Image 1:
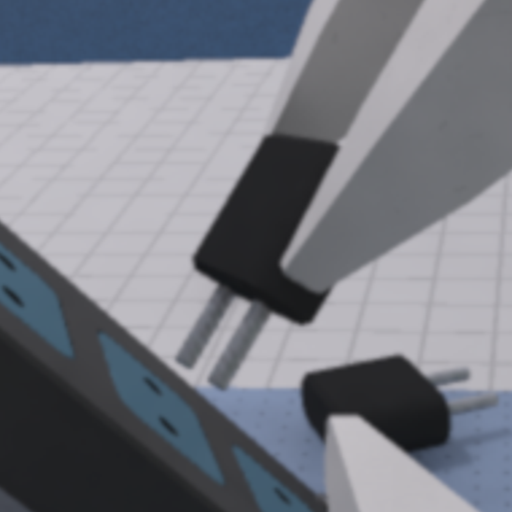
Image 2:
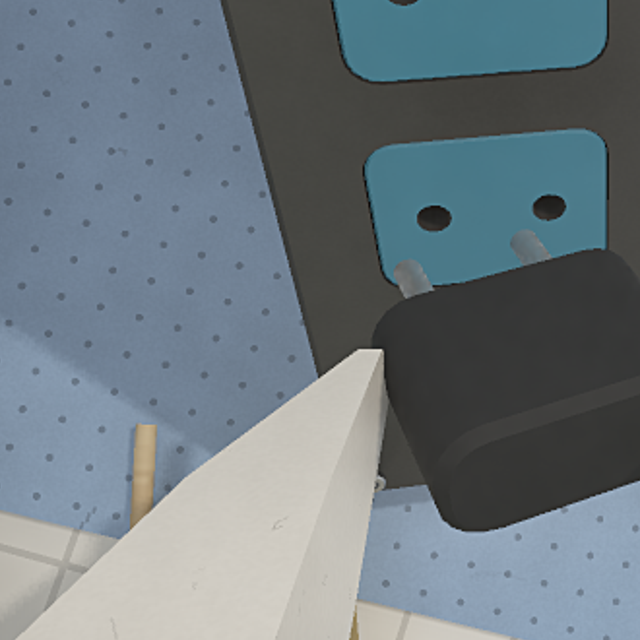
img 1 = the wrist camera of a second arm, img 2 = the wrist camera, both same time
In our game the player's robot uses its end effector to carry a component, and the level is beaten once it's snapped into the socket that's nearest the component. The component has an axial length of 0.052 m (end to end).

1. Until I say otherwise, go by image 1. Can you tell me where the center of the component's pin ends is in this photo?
[198, 375]
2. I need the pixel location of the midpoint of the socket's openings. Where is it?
[160, 405]
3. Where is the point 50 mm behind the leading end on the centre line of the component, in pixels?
[325, 162]
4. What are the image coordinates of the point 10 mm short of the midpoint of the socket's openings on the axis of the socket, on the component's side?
[194, 372]
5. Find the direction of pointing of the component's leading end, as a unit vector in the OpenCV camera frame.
[-0.51, 0.86, 0.00]
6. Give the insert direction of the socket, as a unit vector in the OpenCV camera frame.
[-0.71, 0.69, 0.16]
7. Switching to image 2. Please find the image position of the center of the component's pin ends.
[465, 254]
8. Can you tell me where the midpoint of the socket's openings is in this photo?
[492, 213]
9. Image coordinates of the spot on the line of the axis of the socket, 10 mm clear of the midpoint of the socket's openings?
[497, 253]
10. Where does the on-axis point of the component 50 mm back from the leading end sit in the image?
[585, 447]
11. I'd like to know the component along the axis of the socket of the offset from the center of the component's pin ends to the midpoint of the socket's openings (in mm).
11.0 mm
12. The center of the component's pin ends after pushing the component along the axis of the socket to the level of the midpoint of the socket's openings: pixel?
[460, 209]
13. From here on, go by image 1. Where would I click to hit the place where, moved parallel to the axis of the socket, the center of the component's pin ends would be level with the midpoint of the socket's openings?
[160, 412]
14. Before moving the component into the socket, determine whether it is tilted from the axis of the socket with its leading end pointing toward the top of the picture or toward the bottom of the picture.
down
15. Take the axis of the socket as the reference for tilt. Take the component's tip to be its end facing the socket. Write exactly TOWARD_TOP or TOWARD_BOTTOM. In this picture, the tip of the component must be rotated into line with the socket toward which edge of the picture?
TOWARD_TOP
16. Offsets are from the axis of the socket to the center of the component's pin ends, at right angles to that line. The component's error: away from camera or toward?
Toward the camera.
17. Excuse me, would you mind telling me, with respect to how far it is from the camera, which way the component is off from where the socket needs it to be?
Too near the camera
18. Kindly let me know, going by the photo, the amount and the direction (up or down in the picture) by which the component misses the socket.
Down, 1.0 mm
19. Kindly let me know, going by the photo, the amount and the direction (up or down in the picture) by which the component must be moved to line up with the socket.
Up, 1.0 mm
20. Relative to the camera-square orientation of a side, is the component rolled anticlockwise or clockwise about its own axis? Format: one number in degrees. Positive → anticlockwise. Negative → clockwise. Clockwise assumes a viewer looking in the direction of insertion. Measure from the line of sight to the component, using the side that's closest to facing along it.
25
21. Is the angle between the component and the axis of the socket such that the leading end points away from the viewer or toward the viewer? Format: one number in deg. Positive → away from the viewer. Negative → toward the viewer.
-9
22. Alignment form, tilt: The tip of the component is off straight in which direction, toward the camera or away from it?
The tip is off straight by 9° toward the camera.
